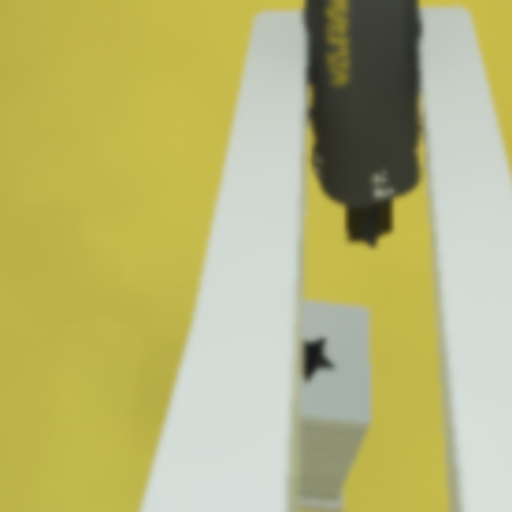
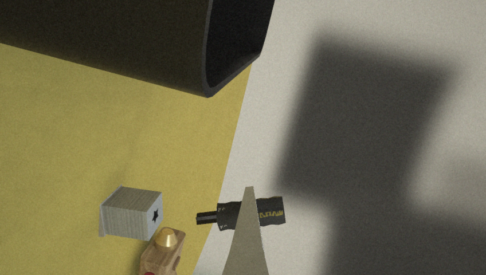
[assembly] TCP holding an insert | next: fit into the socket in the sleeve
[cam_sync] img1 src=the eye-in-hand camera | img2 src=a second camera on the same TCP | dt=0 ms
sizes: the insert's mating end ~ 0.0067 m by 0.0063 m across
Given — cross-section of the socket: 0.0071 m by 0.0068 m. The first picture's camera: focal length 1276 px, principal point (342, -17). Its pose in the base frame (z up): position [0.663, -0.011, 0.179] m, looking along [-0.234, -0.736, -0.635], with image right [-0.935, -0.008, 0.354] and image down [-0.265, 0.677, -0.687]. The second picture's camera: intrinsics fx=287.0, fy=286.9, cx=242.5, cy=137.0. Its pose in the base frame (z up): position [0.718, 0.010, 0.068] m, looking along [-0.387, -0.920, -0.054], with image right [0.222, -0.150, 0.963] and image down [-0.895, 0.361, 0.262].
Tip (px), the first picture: (367, 232)
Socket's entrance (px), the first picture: (308, 356)
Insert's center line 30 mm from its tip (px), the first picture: (363, 63)
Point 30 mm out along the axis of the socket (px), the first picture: (350, 232)
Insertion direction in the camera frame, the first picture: [-0.20, 0.72, 0.66]
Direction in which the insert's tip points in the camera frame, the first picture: [0.03, 0.81, 0.59]
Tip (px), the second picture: (197, 219)
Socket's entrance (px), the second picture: (155, 215)
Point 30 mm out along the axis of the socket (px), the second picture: (210, 224)
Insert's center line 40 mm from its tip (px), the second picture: (269, 211)
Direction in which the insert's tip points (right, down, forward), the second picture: [-0.99, 0.14, 0.09]
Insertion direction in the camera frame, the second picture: [-0.99, -0.11, 0.12]
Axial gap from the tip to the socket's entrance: 20.7 mm
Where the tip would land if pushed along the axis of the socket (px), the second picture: (161, 214)
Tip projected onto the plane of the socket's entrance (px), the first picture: (337, 316)

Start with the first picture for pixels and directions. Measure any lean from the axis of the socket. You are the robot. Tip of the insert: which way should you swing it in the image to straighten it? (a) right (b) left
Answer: b

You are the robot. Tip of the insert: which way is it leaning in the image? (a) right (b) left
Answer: a

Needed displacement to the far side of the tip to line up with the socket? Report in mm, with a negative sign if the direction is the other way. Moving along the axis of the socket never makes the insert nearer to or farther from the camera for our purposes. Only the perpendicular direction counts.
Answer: -8.1

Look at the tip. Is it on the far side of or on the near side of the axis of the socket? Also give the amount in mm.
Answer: Far side, 8.1 mm

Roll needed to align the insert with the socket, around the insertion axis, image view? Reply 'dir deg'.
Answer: cw 17

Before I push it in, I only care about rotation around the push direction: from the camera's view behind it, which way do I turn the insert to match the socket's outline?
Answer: Clockwise

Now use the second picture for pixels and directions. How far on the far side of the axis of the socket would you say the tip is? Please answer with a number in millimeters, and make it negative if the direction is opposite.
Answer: 8.2

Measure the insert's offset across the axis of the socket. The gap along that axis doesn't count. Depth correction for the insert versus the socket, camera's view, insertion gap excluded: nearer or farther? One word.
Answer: nearer
